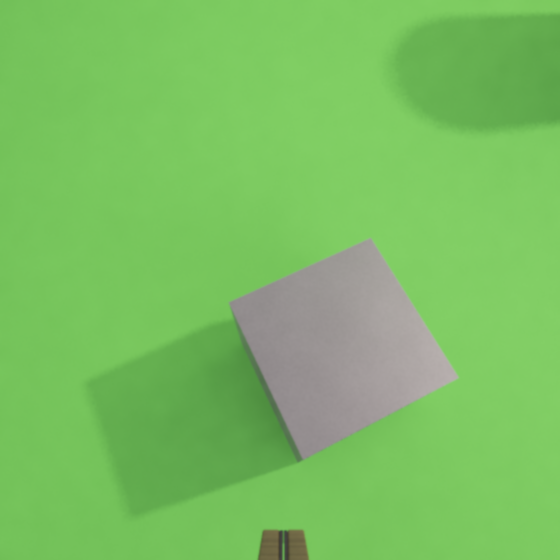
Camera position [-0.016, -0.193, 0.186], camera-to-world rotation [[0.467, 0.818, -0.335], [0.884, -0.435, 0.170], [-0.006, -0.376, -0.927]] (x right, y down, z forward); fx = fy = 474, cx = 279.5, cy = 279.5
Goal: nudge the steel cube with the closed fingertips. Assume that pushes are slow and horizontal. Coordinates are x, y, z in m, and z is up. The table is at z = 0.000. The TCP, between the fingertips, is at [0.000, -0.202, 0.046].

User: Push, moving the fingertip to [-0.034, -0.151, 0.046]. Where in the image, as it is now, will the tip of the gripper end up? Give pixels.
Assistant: [379, 342]

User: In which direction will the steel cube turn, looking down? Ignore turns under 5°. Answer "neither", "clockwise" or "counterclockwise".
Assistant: counterclockwise
